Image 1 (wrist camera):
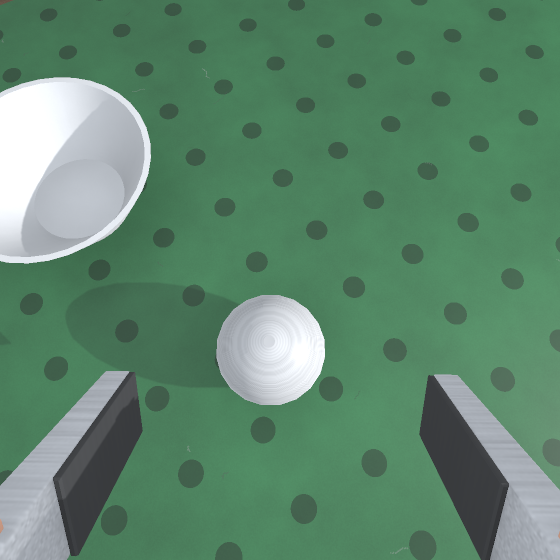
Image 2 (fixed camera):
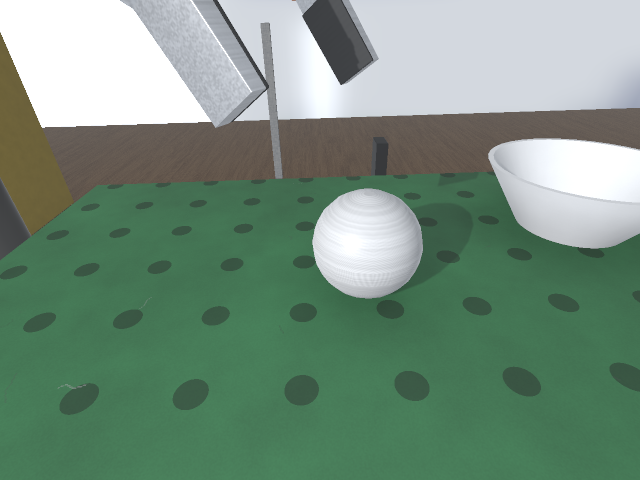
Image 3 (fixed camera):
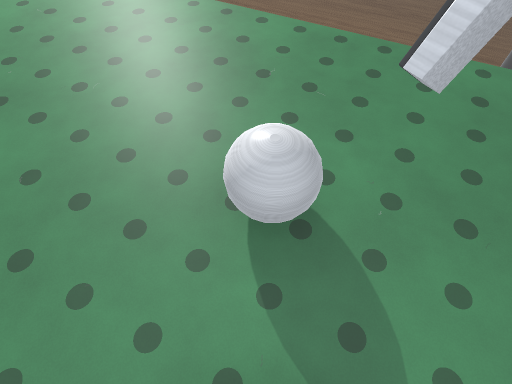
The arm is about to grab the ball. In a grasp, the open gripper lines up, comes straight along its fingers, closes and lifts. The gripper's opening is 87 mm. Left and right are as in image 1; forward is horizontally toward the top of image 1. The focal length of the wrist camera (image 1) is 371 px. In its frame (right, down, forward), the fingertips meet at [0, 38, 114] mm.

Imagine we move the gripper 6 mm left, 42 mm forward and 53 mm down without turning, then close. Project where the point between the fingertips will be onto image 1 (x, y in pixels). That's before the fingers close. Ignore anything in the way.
[268, 308]

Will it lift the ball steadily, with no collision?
No
